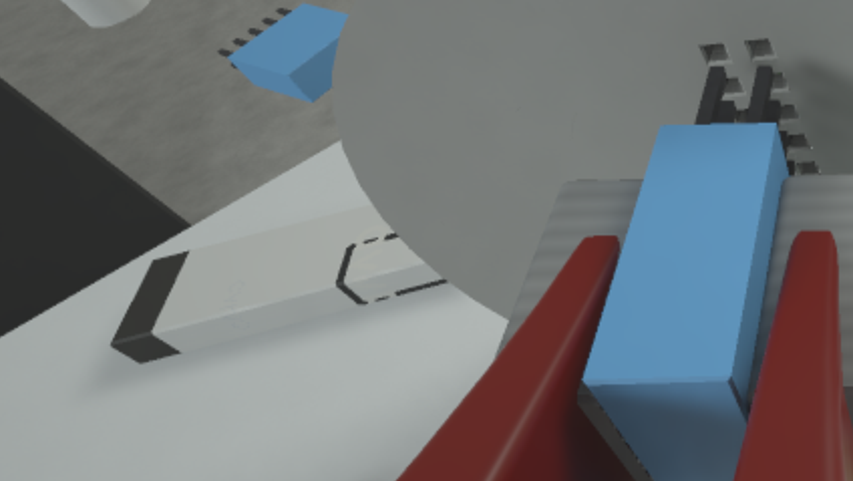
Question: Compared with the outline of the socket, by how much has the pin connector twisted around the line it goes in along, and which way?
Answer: Clockwise, 6.2°.
